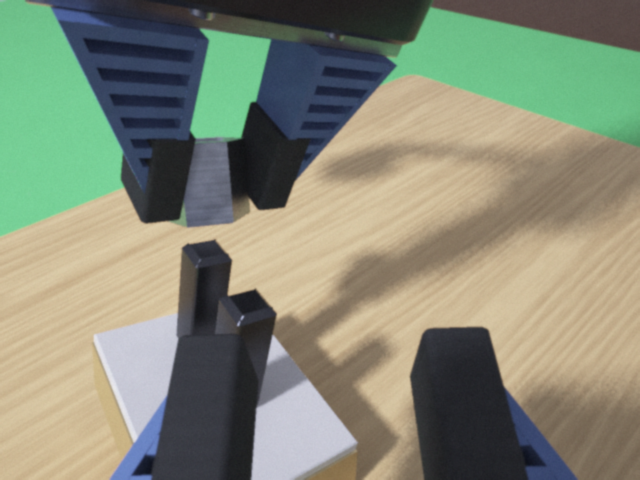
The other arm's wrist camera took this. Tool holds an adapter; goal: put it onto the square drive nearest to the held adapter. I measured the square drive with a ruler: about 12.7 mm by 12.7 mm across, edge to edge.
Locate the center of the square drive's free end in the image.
(207, 248)

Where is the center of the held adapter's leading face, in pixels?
(208, 216)

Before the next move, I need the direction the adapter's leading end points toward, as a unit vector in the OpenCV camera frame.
[0.03, 0.96, 0.29]

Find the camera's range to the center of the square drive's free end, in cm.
15.3 cm

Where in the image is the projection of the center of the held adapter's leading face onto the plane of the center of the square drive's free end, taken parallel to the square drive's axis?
(205, 246)

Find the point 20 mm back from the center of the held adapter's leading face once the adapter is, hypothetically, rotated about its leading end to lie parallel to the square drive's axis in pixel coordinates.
(213, 157)

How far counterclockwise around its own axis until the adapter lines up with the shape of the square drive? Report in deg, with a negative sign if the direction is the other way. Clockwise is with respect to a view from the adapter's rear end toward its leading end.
+20.3

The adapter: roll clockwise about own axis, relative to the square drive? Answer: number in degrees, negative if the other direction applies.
+20.3

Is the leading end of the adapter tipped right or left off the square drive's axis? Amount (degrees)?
Right, 10.7 degrees

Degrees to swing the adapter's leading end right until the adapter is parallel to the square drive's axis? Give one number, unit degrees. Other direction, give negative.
-10.7

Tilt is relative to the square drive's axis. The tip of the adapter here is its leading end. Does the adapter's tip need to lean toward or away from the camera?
It needs to lean away from the camera.
